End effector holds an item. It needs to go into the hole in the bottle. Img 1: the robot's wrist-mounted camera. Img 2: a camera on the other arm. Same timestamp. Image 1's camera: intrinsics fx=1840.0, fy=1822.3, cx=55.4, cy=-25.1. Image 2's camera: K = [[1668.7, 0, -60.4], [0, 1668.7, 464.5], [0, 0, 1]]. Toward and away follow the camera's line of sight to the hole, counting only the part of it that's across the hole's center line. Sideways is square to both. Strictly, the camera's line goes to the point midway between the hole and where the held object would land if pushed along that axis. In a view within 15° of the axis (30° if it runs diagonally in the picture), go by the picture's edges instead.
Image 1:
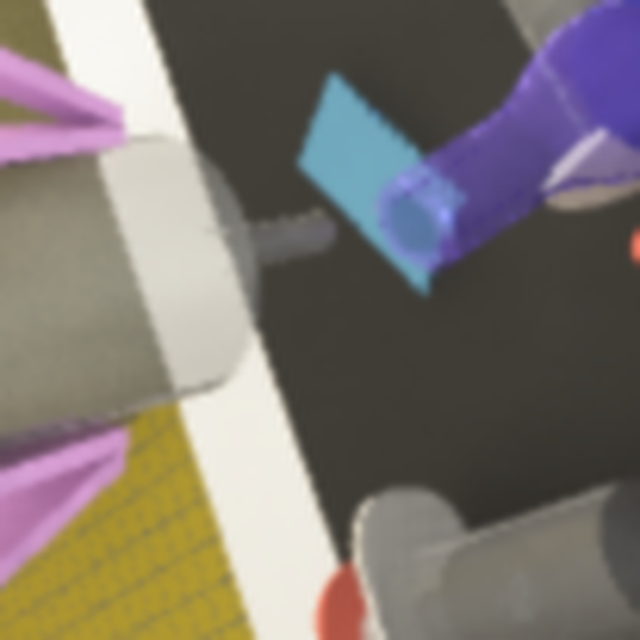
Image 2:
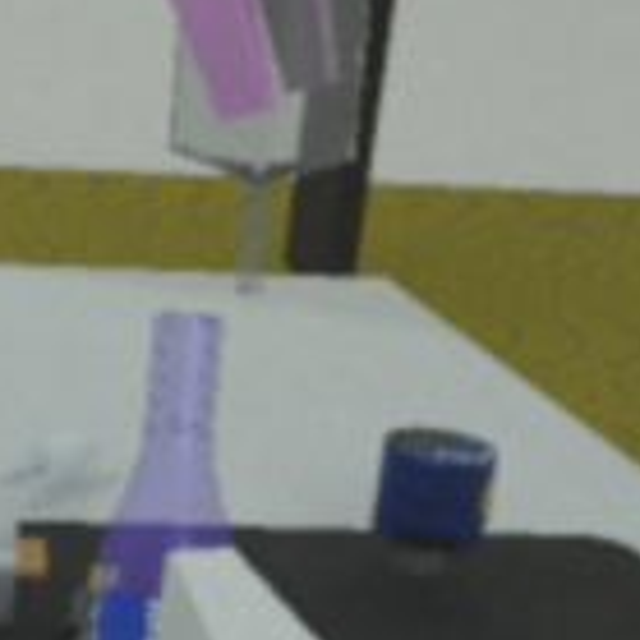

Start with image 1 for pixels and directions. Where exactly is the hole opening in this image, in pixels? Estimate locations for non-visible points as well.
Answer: [412, 226]

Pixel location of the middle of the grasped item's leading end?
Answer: [323, 230]

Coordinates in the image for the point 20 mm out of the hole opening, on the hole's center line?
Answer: [242, 336]

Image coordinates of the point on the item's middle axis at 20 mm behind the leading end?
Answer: [128, 272]

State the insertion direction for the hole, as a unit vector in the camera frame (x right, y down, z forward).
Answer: [0.75, -0.33, 0.57]

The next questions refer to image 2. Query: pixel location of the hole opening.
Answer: [189, 315]

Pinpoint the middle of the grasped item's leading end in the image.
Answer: [248, 290]

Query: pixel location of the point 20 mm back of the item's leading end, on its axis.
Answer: [263, 115]

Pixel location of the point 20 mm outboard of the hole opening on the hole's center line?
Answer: [205, 146]

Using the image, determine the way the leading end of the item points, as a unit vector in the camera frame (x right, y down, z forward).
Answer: [-0.03, 0.96, 0.27]

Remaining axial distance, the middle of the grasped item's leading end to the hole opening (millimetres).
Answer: 3.2 mm

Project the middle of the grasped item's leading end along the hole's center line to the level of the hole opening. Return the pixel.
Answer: [246, 317]

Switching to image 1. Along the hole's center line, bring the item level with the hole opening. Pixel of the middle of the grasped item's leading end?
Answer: [348, 215]

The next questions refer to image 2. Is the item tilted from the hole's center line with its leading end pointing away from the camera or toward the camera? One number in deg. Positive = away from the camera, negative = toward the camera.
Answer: +15

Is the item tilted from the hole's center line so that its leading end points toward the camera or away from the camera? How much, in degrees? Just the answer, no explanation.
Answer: away, 15°

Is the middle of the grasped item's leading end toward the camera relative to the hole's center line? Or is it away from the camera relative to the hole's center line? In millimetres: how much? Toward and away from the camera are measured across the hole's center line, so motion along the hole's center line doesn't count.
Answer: toward, 2.4 mm

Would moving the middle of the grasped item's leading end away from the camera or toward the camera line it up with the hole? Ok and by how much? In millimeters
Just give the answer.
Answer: away, 2.4 mm

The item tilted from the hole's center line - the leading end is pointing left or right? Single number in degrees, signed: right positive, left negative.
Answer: +1

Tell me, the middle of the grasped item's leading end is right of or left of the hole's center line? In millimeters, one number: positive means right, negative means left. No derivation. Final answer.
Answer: +6.5

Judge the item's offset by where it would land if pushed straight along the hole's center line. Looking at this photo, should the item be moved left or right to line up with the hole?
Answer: It should be moved left.

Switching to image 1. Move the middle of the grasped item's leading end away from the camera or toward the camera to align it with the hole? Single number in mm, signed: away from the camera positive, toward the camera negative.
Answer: -6.0

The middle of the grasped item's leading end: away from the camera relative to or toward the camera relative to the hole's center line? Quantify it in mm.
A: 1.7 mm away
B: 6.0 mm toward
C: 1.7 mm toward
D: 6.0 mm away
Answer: D
